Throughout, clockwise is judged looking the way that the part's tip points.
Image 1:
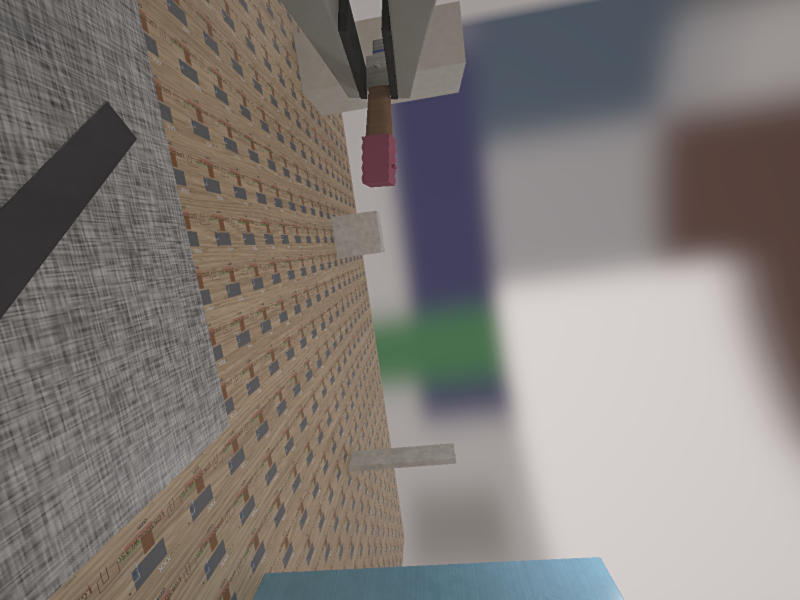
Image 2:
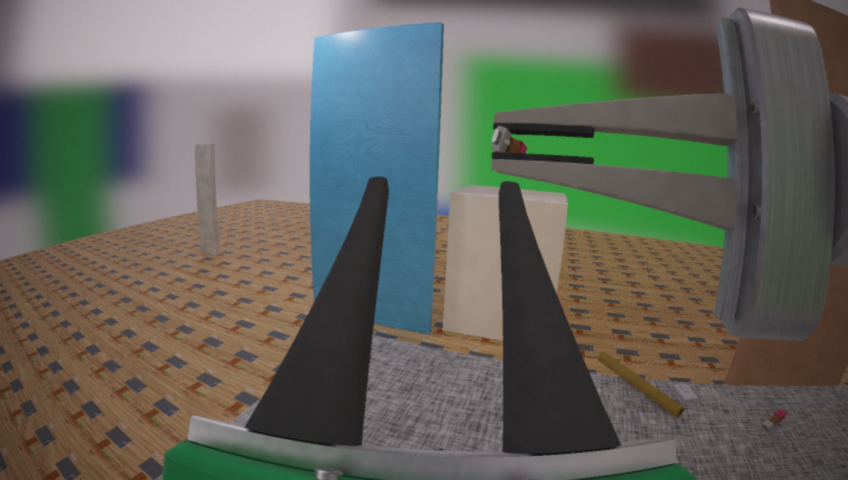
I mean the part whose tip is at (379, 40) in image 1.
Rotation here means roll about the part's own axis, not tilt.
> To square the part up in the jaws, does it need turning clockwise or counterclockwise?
Clockwise
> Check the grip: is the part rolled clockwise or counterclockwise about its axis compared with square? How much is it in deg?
Counterclockwise, 16°
